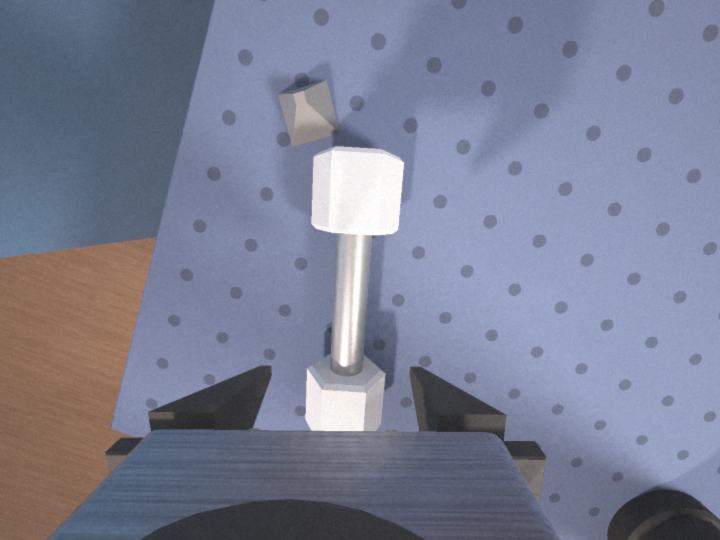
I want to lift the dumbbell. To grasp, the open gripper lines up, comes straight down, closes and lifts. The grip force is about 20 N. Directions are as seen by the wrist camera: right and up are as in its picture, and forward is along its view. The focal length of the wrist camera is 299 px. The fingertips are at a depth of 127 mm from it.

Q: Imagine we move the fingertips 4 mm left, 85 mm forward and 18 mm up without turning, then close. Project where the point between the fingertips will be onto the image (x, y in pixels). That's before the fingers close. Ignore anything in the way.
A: [342, 304]

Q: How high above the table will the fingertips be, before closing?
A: 23 mm

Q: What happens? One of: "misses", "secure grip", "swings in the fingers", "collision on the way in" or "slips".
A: secure grip

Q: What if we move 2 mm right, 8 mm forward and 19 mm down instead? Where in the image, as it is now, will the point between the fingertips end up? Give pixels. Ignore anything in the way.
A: [346, 407]

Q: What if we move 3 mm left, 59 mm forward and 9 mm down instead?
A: [341, 352]

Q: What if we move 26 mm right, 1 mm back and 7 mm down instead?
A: [402, 388]

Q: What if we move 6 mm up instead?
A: [340, 357]

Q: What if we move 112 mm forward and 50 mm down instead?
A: [349, 386]

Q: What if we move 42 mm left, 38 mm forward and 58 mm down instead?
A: [268, 453]

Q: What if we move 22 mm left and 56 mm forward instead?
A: [310, 340]

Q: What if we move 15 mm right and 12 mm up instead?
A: [375, 343]
